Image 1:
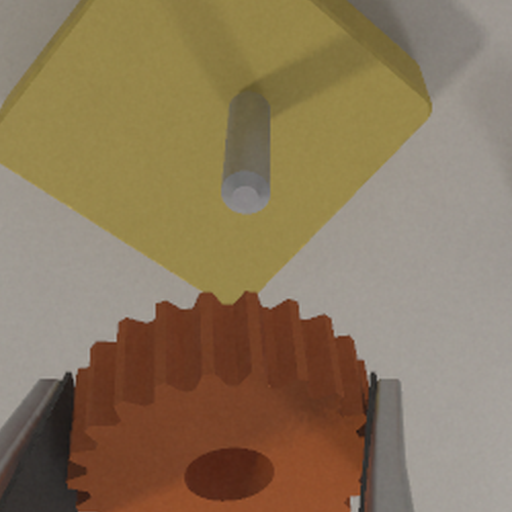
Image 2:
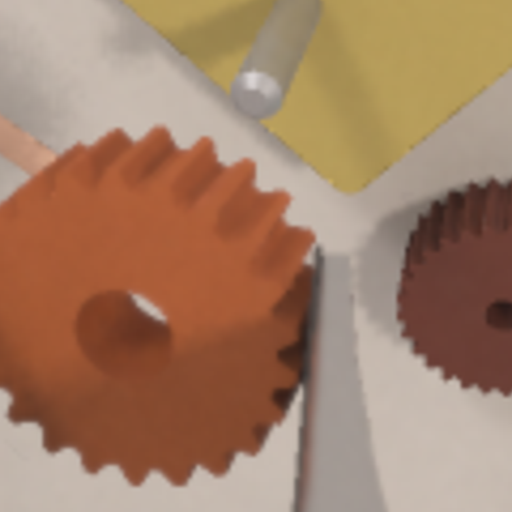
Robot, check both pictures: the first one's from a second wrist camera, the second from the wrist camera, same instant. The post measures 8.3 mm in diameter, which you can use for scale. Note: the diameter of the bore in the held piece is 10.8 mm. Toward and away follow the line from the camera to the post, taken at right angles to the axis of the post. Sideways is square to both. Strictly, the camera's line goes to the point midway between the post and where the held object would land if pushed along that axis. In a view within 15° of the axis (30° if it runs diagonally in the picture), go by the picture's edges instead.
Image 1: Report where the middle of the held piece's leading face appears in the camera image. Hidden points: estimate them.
(225, 394)
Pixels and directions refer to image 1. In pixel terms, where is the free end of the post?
(245, 198)
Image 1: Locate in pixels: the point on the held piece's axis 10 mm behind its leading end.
(228, 455)
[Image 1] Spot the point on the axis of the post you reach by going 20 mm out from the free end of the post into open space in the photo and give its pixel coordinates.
(242, 260)
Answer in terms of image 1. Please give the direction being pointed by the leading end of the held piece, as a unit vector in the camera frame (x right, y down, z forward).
[-0.19, -0.70, 0.69]
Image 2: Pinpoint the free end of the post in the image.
(253, 101)
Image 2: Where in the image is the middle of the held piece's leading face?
(169, 280)
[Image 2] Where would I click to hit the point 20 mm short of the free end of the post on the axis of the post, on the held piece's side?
(219, 170)
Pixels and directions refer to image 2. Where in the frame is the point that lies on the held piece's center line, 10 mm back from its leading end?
(135, 323)
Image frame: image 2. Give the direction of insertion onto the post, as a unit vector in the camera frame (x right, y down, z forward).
[0.13, -0.52, 0.84]
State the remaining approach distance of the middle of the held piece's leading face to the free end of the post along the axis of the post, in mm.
48.4 mm
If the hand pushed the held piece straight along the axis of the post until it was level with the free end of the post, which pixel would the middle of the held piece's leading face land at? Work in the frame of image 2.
(263, 86)
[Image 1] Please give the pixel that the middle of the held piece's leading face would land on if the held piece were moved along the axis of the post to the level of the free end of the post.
(236, 212)
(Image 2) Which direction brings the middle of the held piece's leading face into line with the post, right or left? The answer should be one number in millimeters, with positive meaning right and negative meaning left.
-0.4
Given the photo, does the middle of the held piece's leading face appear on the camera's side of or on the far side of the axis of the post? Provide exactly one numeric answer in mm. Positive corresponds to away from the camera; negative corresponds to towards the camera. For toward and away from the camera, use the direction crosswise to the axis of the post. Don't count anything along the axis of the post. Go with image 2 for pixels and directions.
-3.2
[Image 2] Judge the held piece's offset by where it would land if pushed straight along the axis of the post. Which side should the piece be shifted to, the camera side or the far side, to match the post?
The far side, 3.2 mm.
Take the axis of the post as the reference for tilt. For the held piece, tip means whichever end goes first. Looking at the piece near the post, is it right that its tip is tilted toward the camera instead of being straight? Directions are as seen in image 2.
No
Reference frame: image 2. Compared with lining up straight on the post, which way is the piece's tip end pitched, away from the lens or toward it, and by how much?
Away from the lens, 7°
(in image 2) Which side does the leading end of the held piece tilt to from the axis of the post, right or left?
right
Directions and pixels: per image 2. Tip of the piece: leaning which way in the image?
Right
